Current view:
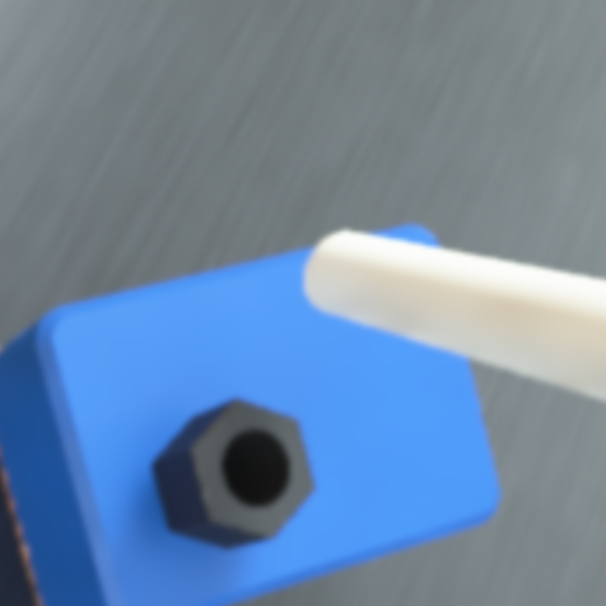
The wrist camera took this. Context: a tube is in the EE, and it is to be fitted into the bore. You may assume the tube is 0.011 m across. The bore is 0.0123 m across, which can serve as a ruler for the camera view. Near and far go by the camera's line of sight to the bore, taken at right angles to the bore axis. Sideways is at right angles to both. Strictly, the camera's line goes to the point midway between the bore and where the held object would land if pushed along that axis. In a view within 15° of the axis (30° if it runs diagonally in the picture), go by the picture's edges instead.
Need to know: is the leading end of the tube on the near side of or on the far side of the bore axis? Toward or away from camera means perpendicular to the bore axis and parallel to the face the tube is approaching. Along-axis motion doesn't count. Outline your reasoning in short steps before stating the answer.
Tip at (339, 273), bore at (256, 468)
Gap along the axis ≈ 11.1 mm
Pushed straight in, it lands at (294, 297)
Its miss has a component of 96.0 px to the far side
Scale that way ≈ 5.67 px/mm
Offset = 96.0 / 5.67 = 16.9 mm
Final answer: far side
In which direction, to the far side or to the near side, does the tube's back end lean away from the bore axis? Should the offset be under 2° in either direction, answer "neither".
near side
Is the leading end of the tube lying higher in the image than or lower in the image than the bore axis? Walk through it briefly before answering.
Tip at (339, 273), bore at (256, 468)
Gap along the axis ≈ 11.1 mm
Pushed straight in, it lands at (294, 297)
Its miss has a component of 142.6 px toward the top of the picture
Scale that way ≈ 6.57 px/mm
Offset = 142.6 / 6.57 = 21.7 mm
Final answer: higher
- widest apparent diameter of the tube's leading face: 83 px
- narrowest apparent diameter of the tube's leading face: 67 px
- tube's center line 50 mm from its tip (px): (559, 329)
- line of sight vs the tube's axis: 29°
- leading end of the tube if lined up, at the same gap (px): (299, 454)
